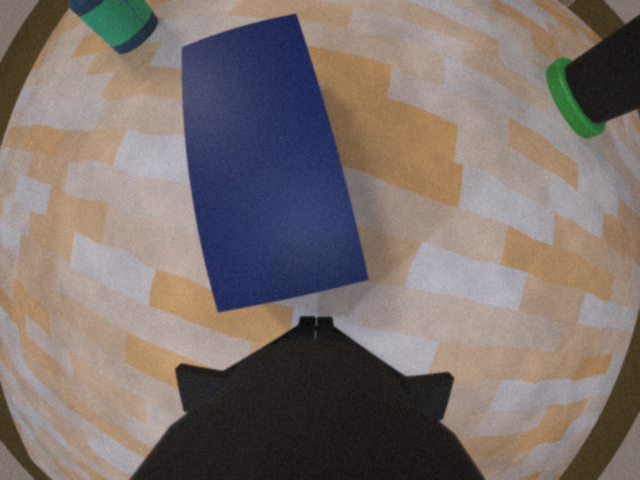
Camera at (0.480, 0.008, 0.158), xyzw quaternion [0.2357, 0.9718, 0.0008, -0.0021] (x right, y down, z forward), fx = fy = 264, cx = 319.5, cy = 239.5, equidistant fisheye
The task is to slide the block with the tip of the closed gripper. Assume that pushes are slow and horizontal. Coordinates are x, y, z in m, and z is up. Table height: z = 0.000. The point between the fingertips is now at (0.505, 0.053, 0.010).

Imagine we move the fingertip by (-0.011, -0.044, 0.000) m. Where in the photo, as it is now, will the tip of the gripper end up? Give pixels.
(297, 254)

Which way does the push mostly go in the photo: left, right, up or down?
up

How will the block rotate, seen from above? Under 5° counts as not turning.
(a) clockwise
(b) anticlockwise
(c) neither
c
